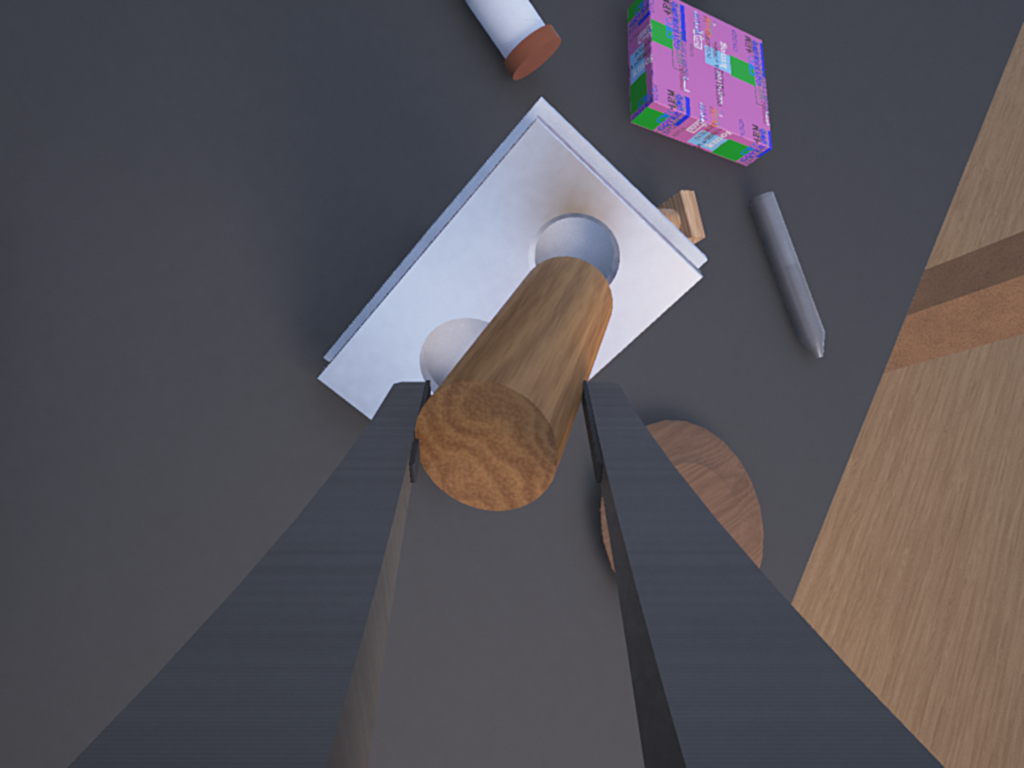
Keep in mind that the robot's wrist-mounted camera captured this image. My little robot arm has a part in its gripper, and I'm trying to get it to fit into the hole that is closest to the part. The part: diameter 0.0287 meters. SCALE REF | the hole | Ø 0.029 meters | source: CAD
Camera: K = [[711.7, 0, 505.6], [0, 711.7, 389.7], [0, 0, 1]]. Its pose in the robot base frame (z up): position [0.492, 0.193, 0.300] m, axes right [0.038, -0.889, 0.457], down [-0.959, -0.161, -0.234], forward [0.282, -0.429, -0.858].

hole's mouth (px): (573, 258)
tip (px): (565, 302)
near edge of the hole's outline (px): (578, 218)
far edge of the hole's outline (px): (569, 296)
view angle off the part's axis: 20.6°
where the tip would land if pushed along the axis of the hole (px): (570, 257)
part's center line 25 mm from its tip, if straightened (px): (561, 335)

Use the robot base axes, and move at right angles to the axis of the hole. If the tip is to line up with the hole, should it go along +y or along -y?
-y

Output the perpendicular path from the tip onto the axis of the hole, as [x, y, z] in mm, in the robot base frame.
[-0.4, -1.1, 0.3]

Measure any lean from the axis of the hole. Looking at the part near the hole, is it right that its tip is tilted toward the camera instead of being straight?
No

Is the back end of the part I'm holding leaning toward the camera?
Yes.

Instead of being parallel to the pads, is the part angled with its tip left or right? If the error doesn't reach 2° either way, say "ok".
right

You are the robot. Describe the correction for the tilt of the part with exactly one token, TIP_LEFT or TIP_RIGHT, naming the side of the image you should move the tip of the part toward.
TIP_LEFT

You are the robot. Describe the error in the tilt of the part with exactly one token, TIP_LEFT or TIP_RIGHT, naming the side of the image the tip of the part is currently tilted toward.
TIP_RIGHT
